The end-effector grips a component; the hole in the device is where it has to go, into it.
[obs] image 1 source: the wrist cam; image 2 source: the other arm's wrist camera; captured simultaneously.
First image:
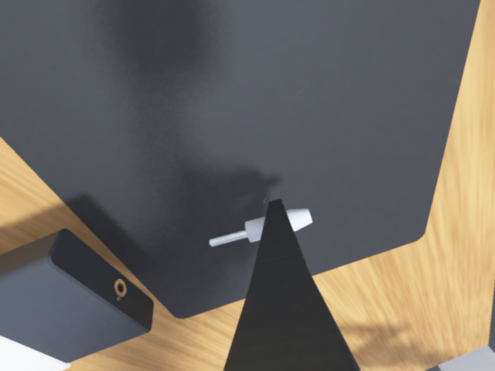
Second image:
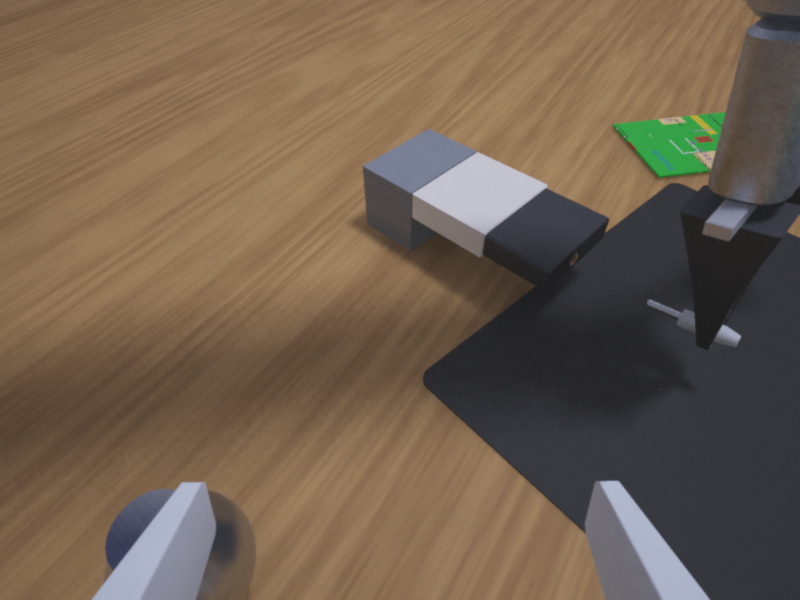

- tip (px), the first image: (209, 242)
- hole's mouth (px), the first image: (120, 287)
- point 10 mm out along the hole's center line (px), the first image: (141, 279)
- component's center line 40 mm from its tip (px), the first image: (298, 218)
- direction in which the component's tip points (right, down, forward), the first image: [-0.95, 0.28, 0.15]
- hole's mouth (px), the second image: (573, 259)
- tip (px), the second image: (647, 302)
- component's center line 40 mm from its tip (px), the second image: (727, 336)
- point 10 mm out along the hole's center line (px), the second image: (589, 268)
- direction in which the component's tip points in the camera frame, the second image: [-0.70, -0.42, 0.58]
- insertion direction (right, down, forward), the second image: [-0.72, -0.51, 0.48]
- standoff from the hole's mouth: 44.5 mm
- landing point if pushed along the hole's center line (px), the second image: (574, 263)
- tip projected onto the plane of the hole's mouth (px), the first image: (119, 278)
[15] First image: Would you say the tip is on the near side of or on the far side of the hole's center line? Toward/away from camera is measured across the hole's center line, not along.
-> far side
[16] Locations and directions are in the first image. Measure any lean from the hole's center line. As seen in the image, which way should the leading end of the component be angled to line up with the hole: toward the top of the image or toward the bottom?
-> bottom
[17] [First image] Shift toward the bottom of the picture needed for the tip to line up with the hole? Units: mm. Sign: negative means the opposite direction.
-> 4.1
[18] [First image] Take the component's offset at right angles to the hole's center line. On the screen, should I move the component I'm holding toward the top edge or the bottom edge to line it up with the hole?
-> bottom
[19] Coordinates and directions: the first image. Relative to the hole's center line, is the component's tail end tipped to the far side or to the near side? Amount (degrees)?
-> near side, 5°
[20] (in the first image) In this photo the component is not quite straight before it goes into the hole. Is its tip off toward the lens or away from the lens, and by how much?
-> Away from the lens, 5°
